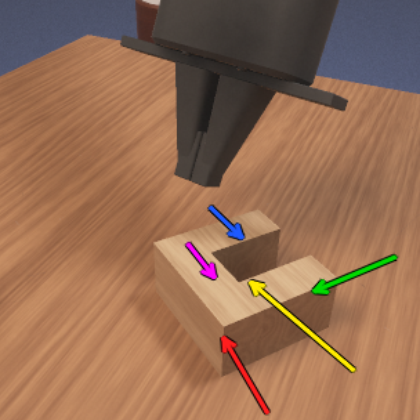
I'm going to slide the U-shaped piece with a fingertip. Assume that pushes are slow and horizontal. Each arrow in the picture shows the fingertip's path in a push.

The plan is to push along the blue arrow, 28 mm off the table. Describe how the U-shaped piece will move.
It slides, and turns clockwise by about 15° (seen from above).
